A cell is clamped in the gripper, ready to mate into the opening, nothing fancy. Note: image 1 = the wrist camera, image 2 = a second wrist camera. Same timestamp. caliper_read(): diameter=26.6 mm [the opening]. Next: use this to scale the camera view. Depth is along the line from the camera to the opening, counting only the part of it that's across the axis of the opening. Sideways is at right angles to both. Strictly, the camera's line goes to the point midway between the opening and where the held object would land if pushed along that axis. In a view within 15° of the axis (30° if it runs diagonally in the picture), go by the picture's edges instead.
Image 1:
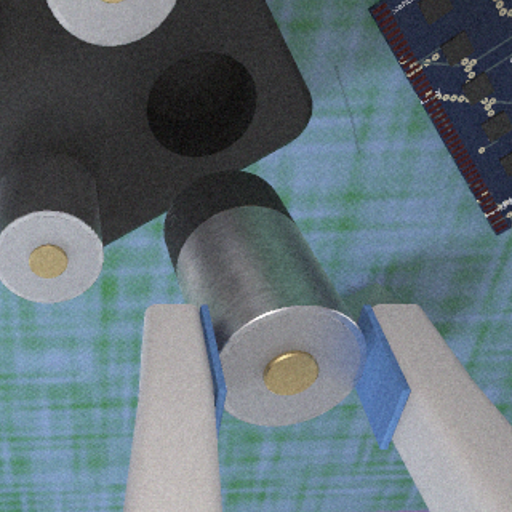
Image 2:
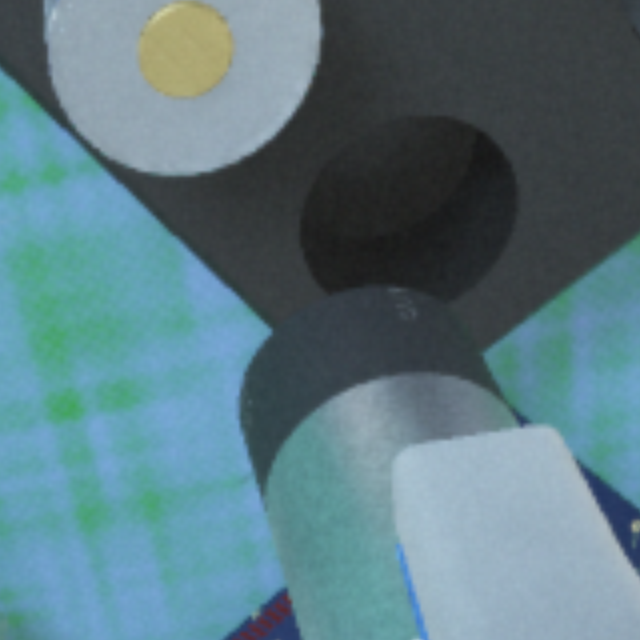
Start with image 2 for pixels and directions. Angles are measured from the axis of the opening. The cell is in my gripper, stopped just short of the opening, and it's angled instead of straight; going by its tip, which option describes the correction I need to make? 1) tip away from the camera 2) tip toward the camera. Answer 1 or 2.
1
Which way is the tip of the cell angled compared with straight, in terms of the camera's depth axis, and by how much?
Toward the camera, 2.8°
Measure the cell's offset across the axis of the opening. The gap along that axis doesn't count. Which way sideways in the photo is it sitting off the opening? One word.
left
